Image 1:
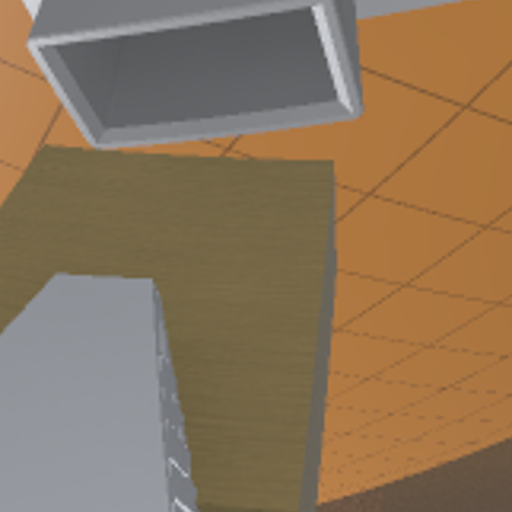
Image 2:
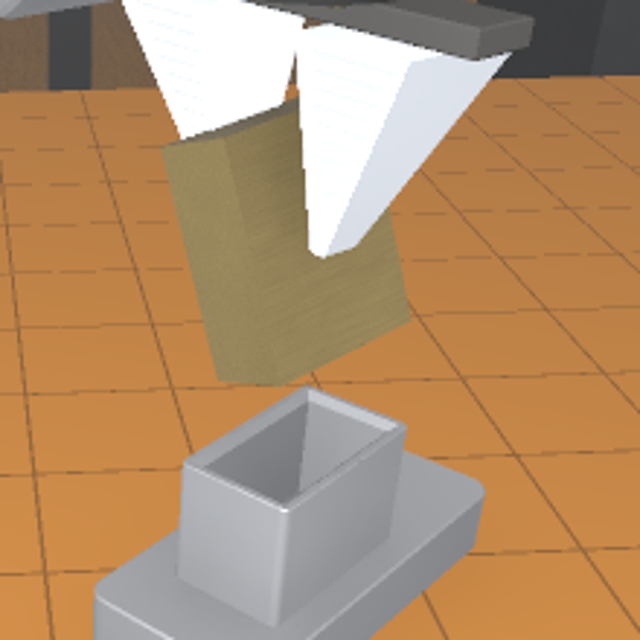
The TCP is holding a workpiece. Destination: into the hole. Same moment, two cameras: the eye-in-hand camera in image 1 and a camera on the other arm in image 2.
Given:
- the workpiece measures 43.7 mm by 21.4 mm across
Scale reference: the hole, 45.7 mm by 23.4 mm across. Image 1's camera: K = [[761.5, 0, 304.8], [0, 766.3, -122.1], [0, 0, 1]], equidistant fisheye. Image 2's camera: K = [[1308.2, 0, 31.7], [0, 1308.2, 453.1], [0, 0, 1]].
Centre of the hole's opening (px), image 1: (196, 84)
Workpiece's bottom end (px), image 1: (190, 213)
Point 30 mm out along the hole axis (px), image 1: (178, 234)
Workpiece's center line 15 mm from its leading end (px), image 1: (167, 278)
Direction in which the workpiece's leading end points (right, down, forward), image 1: [0.08, -0.22, 0.97]
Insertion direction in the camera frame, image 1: [-0.01, -0.55, 0.84]
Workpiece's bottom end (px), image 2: (315, 350)
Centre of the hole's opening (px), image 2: (297, 442)
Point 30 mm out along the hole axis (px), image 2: (309, 333)
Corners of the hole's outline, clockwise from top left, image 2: (202, 461), (309, 393), (388, 424), (283, 498)
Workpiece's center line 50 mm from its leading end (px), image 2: (268, 142)
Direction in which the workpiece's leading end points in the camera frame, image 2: [0.27, 0.92, 0.29]
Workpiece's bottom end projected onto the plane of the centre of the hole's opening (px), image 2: (304, 443)
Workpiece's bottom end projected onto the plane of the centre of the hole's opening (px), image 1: (204, 88)
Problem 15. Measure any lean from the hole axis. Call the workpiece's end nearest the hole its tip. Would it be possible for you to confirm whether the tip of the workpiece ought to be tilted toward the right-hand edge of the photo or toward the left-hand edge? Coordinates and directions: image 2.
It ought to be tilted toward the left-hand edge.
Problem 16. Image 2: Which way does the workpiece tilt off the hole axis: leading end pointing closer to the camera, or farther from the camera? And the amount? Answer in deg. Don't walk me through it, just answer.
Closer, 10°
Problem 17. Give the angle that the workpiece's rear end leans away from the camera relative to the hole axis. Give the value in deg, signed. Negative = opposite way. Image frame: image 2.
10
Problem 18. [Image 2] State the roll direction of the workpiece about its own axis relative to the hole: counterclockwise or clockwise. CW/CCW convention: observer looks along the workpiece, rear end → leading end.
Clockwise
